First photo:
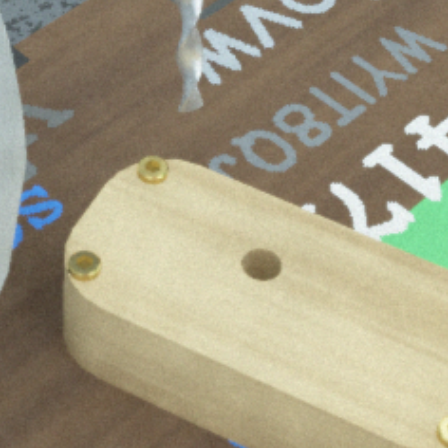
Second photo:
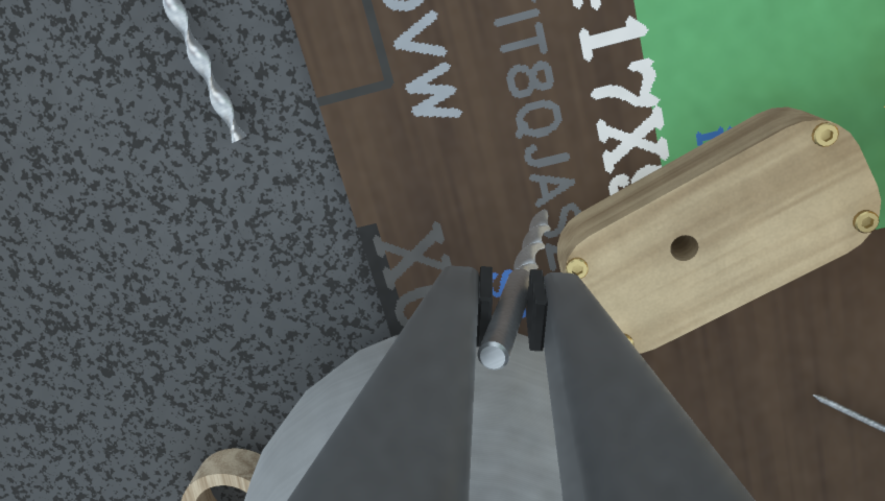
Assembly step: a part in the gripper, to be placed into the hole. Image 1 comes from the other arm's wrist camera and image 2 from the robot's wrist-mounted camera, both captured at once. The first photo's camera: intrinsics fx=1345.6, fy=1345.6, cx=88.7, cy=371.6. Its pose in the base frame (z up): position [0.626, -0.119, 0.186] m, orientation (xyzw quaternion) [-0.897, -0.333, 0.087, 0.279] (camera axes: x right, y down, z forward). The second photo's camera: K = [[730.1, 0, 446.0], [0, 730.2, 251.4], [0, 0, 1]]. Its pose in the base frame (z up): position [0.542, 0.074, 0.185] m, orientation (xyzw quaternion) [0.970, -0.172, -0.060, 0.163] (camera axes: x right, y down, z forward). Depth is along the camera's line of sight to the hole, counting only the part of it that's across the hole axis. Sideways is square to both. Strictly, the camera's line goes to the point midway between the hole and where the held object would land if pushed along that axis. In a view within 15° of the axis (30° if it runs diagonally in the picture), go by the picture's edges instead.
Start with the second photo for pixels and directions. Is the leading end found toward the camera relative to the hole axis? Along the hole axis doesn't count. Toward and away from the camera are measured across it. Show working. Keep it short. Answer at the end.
The second photo: leading end at (543, 218), hole at (684, 248)
The first photo: leading end at (190, 107), hole at (261, 264)
Let g be the gap along the axis, d the offset away from the second photo's camera, and s the offset to the right in the second photo
s ≈ -26.1 mm
In the second photo it looks -23.6 mm out along the axis: 0.41 g + 0.9 d + 0.16 s = -23.6
In the first photo it looks 23.8 mm out along the axis: 0.64 g - 0.73 d - 0.25 s = 23.8
Solving: g = 1.6 mm, d = -22.3 mm
So: yes
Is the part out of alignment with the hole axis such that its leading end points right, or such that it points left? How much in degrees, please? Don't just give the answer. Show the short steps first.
Leading end at (543, 218)
50 mm back along its center line: (510, 307)
If it were straight, that would be at (562, 306)
The difference has a component of 46.4 px left
At about 5.85 px/mm, that's 46.4 / 5.85 = 7.9 mm
Its rear end leans asin(7.9 / 50) = 9° that way, so its leading end points right
So: right, 9 deg
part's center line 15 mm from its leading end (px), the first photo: (188, 32)
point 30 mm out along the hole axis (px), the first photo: (290, 130)
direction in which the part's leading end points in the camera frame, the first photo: [0.07, 0.67, 0.74]
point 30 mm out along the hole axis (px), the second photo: (721, 298)
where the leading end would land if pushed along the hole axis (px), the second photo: (542, 216)
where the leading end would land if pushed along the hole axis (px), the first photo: (189, 114)
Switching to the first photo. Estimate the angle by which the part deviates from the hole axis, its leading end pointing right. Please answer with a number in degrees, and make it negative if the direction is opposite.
7
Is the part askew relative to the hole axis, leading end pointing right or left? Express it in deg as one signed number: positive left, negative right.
-7
